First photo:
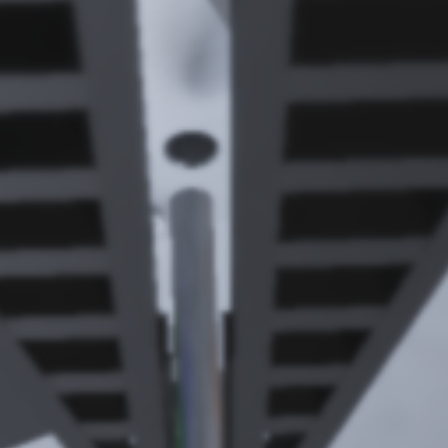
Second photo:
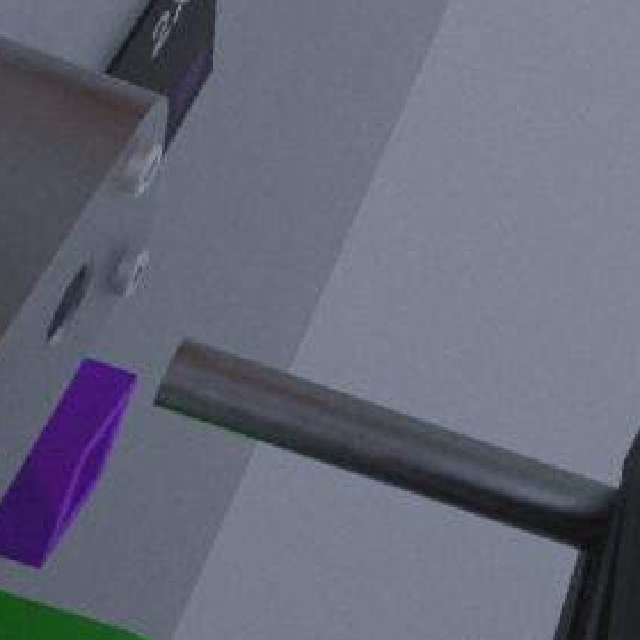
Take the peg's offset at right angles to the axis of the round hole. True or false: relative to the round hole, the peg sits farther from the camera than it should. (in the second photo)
False

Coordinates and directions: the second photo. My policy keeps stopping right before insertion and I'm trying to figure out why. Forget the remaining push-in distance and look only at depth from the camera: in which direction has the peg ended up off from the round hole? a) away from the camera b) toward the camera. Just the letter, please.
b

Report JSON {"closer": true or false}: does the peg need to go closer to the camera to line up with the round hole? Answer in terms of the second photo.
{"closer": false}

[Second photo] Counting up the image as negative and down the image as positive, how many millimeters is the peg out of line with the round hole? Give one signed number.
+2.1 mm

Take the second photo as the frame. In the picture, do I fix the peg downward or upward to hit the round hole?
Fix it upward in the picture.
